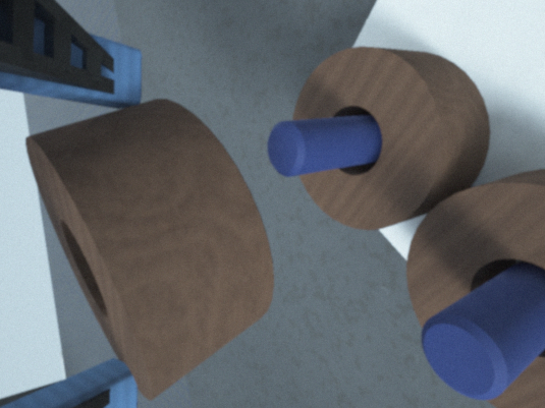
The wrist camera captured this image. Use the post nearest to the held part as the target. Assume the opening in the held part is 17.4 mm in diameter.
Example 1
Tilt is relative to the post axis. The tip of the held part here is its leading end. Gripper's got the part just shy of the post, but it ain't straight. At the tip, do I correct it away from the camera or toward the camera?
Away
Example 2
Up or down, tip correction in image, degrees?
Down 14°
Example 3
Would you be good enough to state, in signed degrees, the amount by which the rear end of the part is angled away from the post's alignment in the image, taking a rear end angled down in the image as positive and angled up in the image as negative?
+14°
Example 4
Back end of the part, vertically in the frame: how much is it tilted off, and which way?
14°, down
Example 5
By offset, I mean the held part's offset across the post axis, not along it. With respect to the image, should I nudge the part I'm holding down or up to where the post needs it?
up
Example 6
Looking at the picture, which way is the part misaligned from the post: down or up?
Down
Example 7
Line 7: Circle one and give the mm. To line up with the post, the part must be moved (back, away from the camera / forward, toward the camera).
Forward, toward the camera, 4 mm
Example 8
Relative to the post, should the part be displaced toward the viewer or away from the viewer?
Toward the viewer
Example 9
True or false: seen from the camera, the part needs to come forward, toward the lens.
True
